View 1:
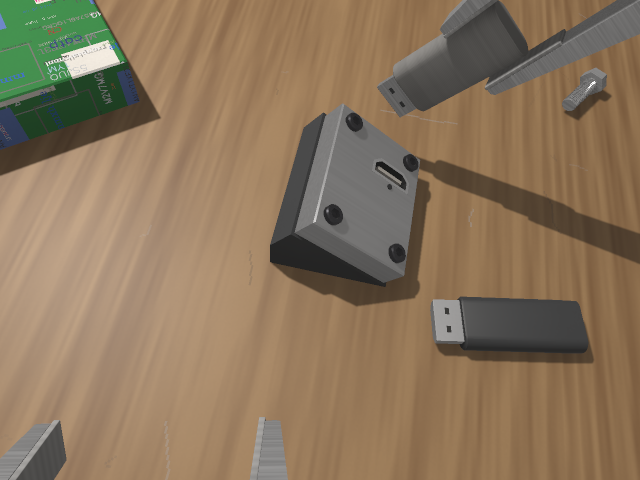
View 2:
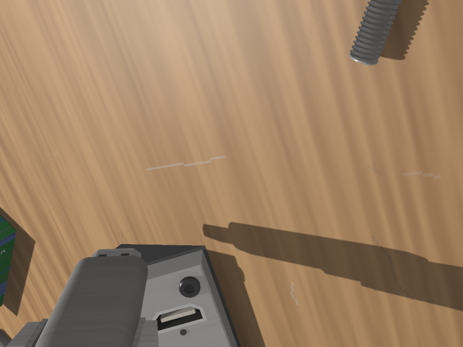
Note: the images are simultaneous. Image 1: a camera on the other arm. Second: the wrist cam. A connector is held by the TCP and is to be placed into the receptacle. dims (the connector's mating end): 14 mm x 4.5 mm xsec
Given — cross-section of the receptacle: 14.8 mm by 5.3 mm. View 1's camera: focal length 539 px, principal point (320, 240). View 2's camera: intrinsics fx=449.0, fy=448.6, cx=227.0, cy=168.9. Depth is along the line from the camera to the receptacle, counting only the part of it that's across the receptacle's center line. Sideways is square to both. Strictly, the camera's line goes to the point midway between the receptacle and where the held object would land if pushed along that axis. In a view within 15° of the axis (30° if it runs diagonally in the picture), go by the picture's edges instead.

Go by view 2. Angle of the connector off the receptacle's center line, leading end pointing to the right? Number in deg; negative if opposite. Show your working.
Leading end at (116, 255)
30 mm back along its center line: (96, 315)
If it were straight, that would be at (87, 317)
The difference has a component of 8.8 px to the right
At about 4.53 px/mm, that's 8.8 / 4.53 = 1.9 mm
Its rear end leans asin(1.9 / 30) = 4° that way, so its leading end points to the left
=> -4
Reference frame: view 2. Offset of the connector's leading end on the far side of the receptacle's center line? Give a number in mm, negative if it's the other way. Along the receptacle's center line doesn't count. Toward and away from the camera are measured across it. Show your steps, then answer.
View 2: leading end at (116, 255), receptacle at (177, 317)
View 1: leading end at (390, 99), receptacle at (391, 174)
Let g be the gap along the axis, d the offset away from view 2's camera, and s the offset to the right in view 2
s ≈ -22.5 mm
In view 2 it looks -14.6 mm out along the axis: 0.57 g + 0.81 d + 0.11 s = -14.6
In view 1 it looks 12.1 mm out along the axis: 0.78 g - 0.62 d + 0.05 s = 12.1
Solving: g = 3.2 mm, d = -17.3 mm
=> -17.3
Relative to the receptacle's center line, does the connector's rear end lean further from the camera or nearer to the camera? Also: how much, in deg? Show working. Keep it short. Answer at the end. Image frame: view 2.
Leading end at (116, 255)
30 mm back along its center line: (96, 315)
If it were straight, that would be at (87, 317)
The difference has a component of 4.0 px nearer to the camera
At about 3.83 px/mm, that's 4.0 / 3.83 = 1.0 mm
Its rear end leans asin(1.0 / 30) = 2° that way, so its leading end points further from the camera
=> Nearer, 2°
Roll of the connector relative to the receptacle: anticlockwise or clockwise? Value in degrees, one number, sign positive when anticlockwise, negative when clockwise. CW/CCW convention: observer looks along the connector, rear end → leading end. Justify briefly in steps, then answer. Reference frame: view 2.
Across its leading end, its midline runs from (91, 256) to (141, 254)
Matched to the receptacle, that would run from (93, 262) to (139, 247)
So it's rolled about 17° clockwise
=> -17
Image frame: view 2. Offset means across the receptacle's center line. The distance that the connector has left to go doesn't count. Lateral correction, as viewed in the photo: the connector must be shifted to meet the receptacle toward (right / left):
Right
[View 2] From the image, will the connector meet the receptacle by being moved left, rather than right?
No
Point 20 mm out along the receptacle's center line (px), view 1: (435, 150)
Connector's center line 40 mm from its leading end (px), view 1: (487, 42)
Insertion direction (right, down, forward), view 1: [-0.60, 0.29, 0.75]
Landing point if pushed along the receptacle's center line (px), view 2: (119, 250)
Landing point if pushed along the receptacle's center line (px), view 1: (383, 103)
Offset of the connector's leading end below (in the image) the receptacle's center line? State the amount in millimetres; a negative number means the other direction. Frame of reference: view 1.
-22.6
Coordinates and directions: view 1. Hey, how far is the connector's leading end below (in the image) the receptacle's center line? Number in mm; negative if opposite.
-22.6
